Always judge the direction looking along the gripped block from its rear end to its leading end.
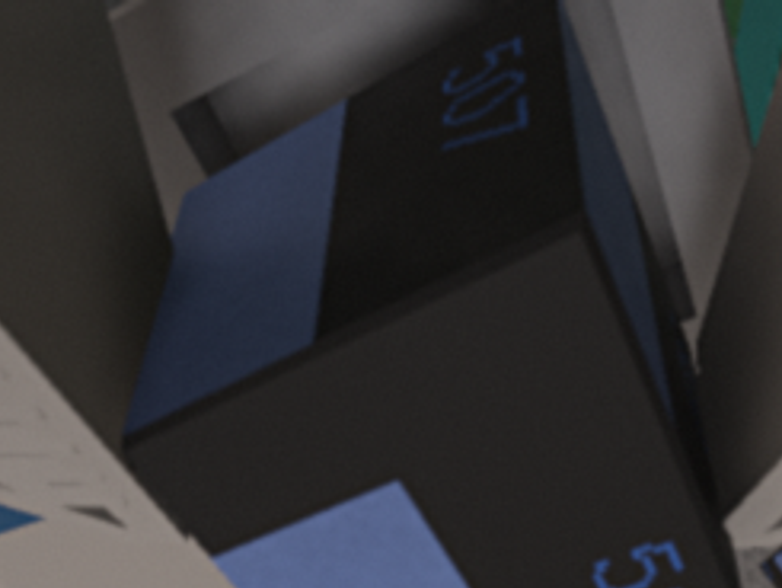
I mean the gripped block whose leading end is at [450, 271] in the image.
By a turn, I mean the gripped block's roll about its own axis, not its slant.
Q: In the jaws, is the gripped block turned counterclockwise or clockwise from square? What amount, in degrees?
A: 27° counterclockwise
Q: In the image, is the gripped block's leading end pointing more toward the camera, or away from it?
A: away
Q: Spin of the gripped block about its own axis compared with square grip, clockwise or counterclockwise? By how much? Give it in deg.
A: 27° counterclockwise
